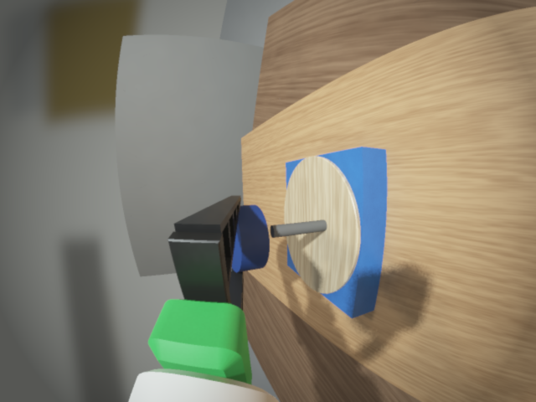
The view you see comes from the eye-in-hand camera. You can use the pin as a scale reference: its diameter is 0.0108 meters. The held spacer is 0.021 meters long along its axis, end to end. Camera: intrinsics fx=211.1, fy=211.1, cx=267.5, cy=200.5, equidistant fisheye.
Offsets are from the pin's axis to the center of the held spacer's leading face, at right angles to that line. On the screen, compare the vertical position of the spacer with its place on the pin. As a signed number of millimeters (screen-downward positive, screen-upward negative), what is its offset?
+2.9 mm

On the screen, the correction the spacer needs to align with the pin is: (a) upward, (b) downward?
(a) upward

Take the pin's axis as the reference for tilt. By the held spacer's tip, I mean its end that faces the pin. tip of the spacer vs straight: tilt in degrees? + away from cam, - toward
+6°

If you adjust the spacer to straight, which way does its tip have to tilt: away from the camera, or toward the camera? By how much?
Toward the camera, 6 degrees

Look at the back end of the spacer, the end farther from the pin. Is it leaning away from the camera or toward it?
Toward it
